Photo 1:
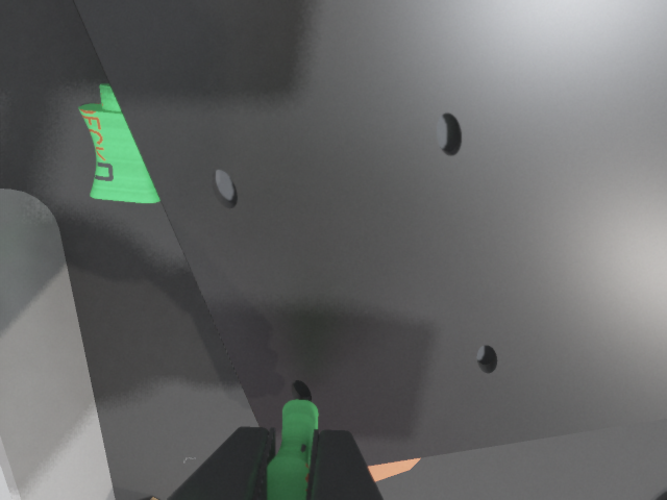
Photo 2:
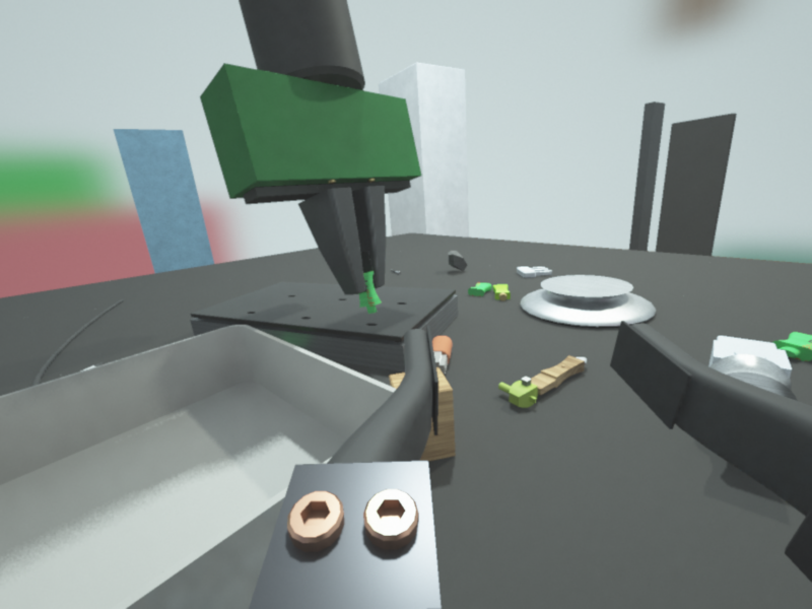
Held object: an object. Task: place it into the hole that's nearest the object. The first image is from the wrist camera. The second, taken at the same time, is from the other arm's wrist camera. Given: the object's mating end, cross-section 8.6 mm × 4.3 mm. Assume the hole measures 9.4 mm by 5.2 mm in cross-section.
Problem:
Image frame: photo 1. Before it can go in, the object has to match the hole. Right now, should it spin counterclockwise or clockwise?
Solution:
counterclockwise
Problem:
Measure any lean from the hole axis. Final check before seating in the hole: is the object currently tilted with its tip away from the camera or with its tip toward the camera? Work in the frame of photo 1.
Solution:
It is tilted with its tip 14° away from the camera.
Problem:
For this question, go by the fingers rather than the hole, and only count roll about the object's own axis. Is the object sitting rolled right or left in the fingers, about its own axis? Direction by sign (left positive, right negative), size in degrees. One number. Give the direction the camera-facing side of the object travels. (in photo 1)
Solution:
0
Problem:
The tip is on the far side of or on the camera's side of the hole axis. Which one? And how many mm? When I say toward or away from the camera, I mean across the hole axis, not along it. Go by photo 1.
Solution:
1.2 mm to the far side
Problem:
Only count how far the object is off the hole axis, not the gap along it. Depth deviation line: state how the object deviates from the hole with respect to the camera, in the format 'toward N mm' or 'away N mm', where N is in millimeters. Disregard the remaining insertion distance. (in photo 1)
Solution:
away 1.2 mm
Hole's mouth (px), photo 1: (301, 393)
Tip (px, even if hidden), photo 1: (302, 421)
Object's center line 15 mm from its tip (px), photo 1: (295, 457)
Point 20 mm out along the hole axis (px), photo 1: (293, 451)
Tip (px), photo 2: (372, 312)
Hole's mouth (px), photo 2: (371, 324)
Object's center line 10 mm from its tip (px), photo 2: (368, 299)
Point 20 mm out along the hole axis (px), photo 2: (368, 298)
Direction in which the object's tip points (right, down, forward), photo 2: [0.26, 0.96, 0.14]
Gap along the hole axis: 9.1 mm
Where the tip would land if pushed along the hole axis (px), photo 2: (373, 324)
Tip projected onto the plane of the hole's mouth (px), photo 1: (305, 397)
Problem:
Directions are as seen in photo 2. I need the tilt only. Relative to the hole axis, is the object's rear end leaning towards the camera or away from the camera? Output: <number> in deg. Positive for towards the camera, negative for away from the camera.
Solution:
-10
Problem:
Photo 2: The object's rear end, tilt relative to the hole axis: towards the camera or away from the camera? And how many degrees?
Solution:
10 degrees away
